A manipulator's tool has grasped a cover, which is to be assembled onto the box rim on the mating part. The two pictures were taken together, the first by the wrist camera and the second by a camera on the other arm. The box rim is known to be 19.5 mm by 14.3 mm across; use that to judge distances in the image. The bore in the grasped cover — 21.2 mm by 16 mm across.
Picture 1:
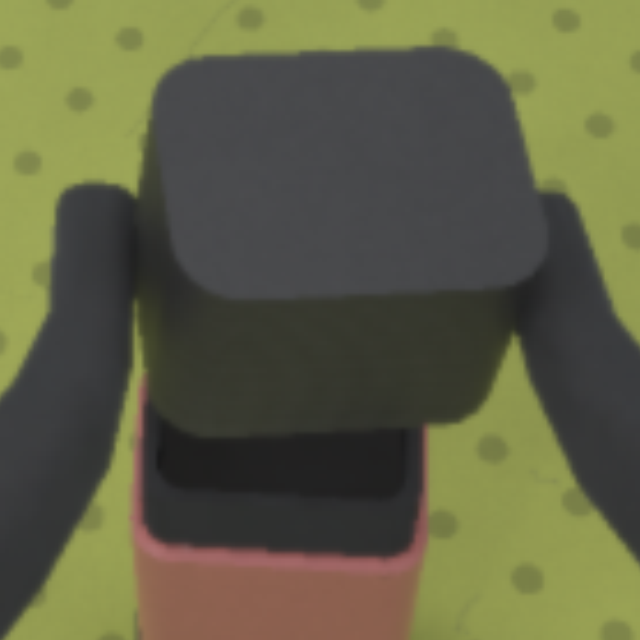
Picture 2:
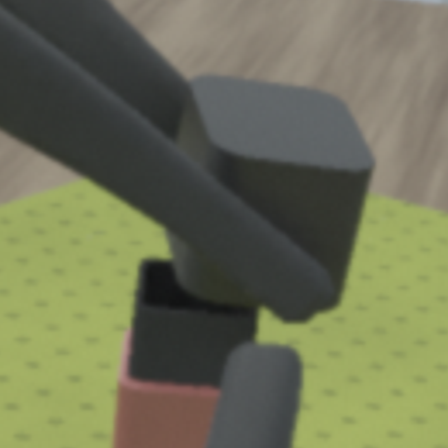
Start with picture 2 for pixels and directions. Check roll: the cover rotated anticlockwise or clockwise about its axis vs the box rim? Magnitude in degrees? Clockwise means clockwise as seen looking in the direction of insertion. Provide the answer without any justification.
anticlockwise, 10°
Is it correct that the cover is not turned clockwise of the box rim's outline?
Yes
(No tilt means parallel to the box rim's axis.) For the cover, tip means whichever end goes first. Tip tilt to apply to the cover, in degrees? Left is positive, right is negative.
-6°
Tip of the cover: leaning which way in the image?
Left
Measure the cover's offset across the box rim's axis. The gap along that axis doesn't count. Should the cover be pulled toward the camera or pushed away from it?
pushed
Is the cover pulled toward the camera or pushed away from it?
pulled
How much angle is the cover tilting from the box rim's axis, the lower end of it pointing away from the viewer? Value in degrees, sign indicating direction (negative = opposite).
6
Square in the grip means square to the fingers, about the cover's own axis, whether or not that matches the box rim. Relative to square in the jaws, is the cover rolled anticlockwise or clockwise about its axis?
anticlockwise
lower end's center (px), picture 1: (307, 313)
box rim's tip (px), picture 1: (283, 409)
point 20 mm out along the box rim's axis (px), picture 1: (289, 280)
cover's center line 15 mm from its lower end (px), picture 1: (340, 192)
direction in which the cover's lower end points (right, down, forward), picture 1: [-0.05, 0.62, 0.78]
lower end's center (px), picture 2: (248, 261)
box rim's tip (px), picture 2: (197, 287)
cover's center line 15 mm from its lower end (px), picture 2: (275, 143)
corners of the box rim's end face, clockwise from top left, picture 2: (139, 255), (258, 266), (259, 321), (132, 309)
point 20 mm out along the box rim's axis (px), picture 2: (214, 121)
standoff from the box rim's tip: 0.0042 m
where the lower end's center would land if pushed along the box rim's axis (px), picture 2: (245, 295)
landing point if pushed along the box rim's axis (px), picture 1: (305, 338)
